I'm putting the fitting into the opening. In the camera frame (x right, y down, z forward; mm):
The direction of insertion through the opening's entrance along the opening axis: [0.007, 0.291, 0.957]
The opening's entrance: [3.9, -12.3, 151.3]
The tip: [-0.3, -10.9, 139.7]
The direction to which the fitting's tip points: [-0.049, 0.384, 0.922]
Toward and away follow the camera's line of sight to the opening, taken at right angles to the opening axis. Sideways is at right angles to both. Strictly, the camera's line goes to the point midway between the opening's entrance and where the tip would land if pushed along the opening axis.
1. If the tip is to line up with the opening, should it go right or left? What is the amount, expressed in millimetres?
right, 4.1 mm
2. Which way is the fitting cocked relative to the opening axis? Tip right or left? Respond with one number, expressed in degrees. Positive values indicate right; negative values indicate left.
-3.1
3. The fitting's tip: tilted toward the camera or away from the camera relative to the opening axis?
toward
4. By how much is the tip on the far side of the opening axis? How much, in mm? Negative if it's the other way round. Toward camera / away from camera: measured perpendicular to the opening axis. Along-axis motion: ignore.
-4.9
